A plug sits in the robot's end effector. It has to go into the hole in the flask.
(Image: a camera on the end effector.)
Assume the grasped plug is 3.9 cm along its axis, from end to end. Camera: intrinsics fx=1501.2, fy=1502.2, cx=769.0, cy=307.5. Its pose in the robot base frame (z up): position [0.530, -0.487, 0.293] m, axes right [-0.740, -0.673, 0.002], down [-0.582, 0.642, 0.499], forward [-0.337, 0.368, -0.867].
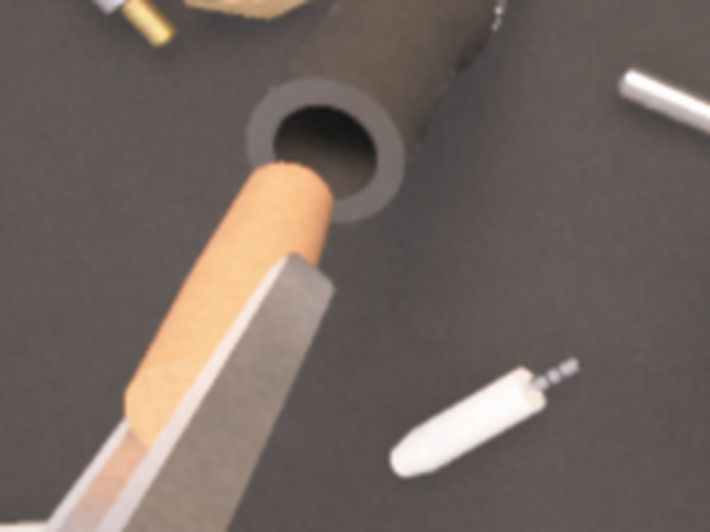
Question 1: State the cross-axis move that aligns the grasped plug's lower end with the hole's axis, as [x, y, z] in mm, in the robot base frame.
[-0.4, -2.0, 0.0]
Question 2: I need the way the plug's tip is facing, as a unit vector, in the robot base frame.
[0.08, -0.03, -1.00]
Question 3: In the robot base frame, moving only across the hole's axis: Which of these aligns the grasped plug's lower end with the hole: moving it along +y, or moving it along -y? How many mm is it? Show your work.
Move right ≈ 1.6 mm, along [-0.74, -0.67, 0.00]
Move down in the image ≈ -1.2 mm, along [-0.67, 0.74, 0.00]
y: 1.6 × -0.67 + -1.2 × 0.74 = -2.0 mm
So: 2.0 mm -y
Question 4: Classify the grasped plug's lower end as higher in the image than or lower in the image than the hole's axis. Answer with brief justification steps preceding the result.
Tip at [288, 201], hole at [325, 152]
Gap along the axis ≈ 10.8 mm
Pushed straight in, it lands at [313, 162]
Its miss has a component of 9.4 px down in the image
Scale that way ≈ 7.75 px/mm
Offset = 9.4 / 7.75 = 1.2 mm
So: lower
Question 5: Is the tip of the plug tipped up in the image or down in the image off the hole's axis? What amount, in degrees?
5° up
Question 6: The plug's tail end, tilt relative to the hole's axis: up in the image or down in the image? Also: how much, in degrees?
5° down
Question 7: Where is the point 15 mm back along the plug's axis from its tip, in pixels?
[257, 273]
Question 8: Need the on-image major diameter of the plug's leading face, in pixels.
90
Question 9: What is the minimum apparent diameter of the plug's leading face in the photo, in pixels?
71
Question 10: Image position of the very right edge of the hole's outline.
[377, 152]
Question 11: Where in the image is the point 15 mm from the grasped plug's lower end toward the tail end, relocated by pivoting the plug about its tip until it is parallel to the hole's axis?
[249, 263]
